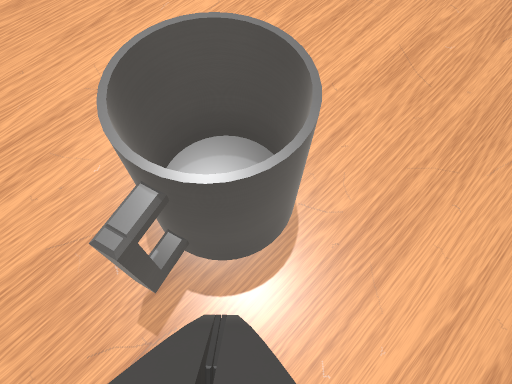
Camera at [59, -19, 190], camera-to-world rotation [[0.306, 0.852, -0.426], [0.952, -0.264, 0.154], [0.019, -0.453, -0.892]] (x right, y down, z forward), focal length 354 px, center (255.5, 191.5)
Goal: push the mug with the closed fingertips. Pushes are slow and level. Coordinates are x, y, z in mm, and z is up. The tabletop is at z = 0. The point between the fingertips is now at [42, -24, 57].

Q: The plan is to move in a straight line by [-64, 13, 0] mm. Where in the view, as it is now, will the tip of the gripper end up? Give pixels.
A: [210, 165]

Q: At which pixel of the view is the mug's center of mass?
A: [214, 167]

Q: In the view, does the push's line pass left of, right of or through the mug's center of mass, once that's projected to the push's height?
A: Through it

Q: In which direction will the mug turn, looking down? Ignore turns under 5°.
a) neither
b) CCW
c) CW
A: a

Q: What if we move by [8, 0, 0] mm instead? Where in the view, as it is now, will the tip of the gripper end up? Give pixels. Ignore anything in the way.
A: [227, 345]

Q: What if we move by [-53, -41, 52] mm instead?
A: [8, 151]

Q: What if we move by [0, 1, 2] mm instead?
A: [223, 321]
